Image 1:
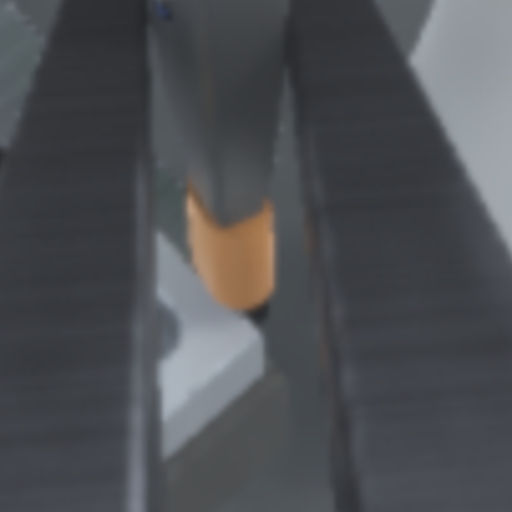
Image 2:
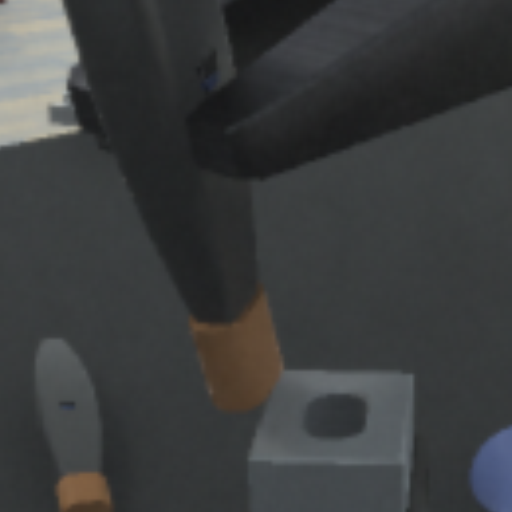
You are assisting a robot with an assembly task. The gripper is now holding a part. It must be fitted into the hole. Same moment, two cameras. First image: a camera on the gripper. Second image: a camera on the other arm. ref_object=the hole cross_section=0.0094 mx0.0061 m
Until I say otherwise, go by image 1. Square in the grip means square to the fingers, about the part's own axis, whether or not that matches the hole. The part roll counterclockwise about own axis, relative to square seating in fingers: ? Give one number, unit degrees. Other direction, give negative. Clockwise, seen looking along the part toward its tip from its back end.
22
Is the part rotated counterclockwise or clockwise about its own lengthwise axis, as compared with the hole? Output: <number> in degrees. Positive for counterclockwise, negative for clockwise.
-16
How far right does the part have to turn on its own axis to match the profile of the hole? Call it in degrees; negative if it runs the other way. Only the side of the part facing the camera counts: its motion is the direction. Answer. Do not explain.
16
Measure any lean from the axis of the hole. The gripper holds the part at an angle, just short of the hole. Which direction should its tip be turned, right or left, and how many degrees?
Right, 2 degrees
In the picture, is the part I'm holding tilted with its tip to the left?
Yes
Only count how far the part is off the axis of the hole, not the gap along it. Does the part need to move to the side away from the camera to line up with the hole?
No
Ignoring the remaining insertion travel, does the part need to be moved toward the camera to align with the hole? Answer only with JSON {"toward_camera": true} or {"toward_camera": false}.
{"toward_camera": true}
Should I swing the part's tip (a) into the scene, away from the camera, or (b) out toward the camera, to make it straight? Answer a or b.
a
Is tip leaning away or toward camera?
toward
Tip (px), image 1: [233, 272]
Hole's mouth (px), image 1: [133, 317]
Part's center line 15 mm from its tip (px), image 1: [225, 152]
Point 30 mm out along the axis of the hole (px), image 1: [99, 131]
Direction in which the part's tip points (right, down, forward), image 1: [0.02, 0.82, 0.57]
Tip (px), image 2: [248, 384]
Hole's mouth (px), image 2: [335, 412]
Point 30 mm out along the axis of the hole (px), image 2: [326, 113]
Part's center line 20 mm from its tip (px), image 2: [201, 212]
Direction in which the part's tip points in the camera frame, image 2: [0.16, 0.79, 0.59]
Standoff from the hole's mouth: 1.0 mm
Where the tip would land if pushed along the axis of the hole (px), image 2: [249, 393]
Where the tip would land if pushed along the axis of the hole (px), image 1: [234, 277]
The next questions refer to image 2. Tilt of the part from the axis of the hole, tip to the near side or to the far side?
Far side
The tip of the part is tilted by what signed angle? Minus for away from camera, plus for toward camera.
-8°
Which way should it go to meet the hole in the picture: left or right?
Right
